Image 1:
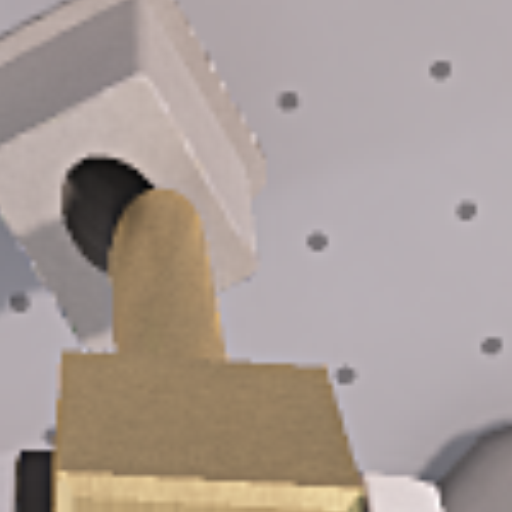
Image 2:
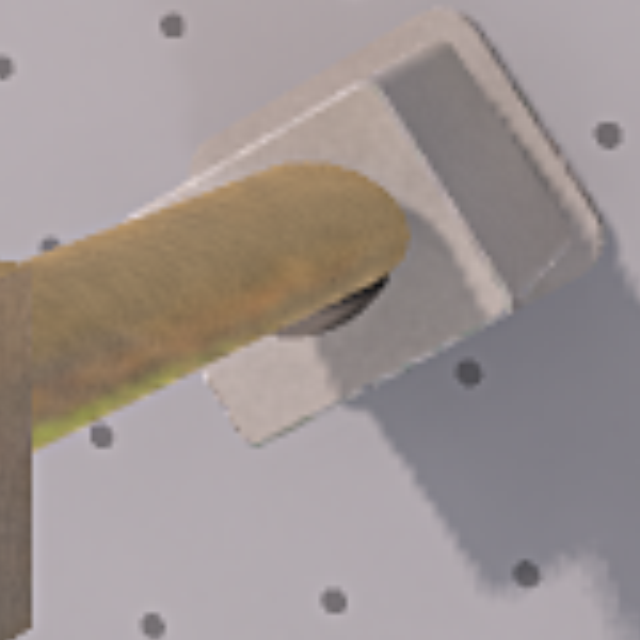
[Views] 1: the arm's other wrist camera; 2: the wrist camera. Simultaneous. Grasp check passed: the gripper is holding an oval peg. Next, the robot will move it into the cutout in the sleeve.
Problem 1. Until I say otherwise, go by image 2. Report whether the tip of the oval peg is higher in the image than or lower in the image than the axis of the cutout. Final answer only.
Higher

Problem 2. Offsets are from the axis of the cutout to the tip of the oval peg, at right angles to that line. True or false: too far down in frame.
False

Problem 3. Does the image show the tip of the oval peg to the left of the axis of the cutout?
No

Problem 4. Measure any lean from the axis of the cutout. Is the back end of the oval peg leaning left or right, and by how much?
Left, 8°

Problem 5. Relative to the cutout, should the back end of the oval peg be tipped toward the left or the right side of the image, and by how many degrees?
Toward the right side, 8 degrees

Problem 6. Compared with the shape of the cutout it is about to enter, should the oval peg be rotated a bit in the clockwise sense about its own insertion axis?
No

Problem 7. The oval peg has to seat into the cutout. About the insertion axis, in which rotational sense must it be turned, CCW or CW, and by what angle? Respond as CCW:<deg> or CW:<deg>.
CCW:34

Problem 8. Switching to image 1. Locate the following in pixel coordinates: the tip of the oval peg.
(158, 256)

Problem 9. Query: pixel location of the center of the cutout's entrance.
(117, 219)

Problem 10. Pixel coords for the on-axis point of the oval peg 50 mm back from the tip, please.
(181, 462)

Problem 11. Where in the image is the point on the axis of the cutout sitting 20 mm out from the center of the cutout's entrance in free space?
(118, 318)

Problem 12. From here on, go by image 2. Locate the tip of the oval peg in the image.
(320, 224)

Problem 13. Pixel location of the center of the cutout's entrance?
(308, 266)

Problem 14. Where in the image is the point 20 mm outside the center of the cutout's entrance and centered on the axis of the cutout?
(220, 333)

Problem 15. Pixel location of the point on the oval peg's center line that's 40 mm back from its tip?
(19, 355)

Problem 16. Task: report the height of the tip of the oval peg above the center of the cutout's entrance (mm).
3.5 mm

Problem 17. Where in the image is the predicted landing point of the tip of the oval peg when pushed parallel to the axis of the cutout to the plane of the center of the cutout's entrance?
(333, 214)

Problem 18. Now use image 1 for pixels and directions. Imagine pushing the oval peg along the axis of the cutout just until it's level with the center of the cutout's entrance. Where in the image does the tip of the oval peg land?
(157, 240)
